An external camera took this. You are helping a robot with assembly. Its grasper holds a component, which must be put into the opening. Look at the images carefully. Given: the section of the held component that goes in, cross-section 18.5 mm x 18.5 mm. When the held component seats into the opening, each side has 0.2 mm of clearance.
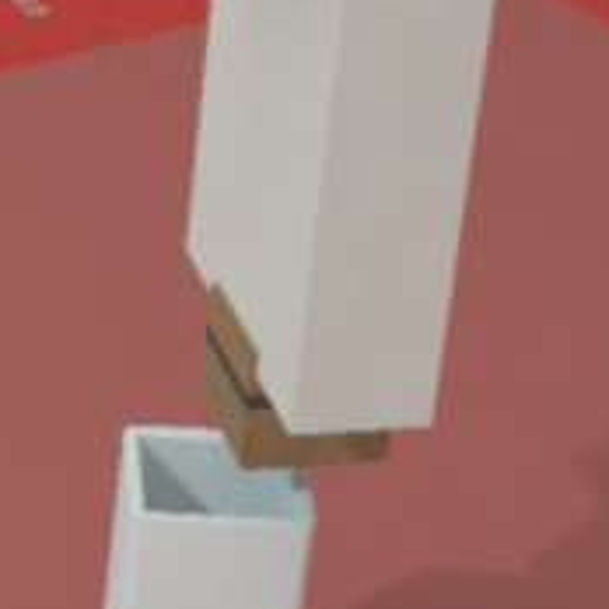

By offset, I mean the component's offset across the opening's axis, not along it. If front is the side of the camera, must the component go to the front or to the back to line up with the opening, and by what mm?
To the front, 2.4 mm.
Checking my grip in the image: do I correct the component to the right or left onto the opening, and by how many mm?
Left, 8.2 mm
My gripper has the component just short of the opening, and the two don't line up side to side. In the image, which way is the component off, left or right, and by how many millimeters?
Right, 8.2 mm
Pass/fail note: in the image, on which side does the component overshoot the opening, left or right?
Right
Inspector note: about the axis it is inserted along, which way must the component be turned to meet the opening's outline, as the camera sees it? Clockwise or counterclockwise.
clockwise
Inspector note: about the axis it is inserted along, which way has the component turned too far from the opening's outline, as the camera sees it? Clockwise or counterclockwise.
counterclockwise
